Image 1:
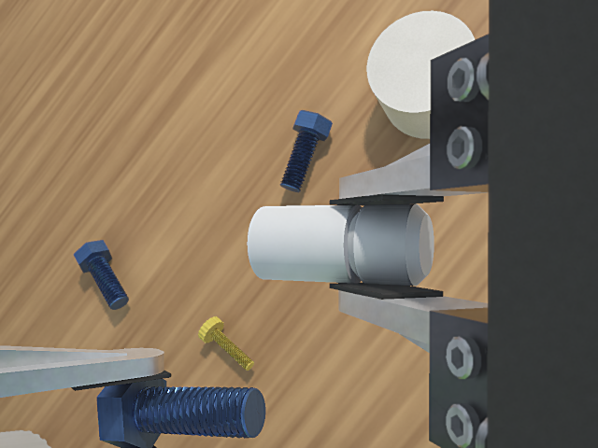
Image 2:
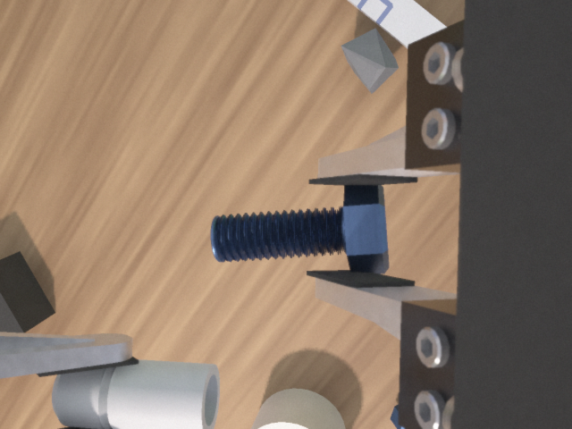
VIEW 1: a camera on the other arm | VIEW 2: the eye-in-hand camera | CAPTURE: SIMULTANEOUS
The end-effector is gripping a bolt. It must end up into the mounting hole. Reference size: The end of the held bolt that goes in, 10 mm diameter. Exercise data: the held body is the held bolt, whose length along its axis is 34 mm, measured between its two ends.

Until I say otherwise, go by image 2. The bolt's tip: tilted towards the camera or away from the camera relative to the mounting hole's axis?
away
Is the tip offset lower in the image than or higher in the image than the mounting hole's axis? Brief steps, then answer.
Tip at (217, 238), mounting hole at (211, 400)
Gap along the axis ≈ 1.1 mm
Pushed straight in, it lands at (212, 238)
Its miss has a component of 161.1 px up in the image
Scale that way ≈ 4.89 px/mm
Offset = 161.1 / 4.89 = 32.9 mm
Answer: higher
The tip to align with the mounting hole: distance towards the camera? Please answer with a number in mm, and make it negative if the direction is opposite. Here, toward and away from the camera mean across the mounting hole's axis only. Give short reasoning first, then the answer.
Image 2: tip at (217, 238), mounting hole at (211, 400)
Image 1: tip at (255, 412), mounting hole at (265, 242)
Let g be the gap along the axis, d the offset away from image 2's camera, and s the offset downward in image 2
s ≈ -32.9 mm
In image 2 it looks -2.0 mm out along the axis: 0.97 g + 0.24 d + 0.03 s = -2.0
In image 1 it looks 1.6 mm out along the axis: 0.88 g - 0.47 d + 0.1 s = 1.6
Solving: g = 1.0 mm, d = -8.4 mm
Answer: -8.4
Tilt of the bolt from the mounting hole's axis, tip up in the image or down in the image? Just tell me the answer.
down
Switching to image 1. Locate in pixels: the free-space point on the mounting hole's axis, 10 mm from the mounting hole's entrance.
(223, 242)
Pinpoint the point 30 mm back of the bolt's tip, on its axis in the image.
(134, 409)
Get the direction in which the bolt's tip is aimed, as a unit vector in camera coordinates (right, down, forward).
[0.91, -0.09, -0.40]
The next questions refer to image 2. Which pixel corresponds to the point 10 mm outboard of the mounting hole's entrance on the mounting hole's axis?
(258, 403)
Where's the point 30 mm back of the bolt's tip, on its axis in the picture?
(364, 228)
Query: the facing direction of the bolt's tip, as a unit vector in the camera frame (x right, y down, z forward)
[-0.98, 0.07, 0.18]
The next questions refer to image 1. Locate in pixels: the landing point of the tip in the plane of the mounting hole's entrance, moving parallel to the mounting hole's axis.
(260, 413)
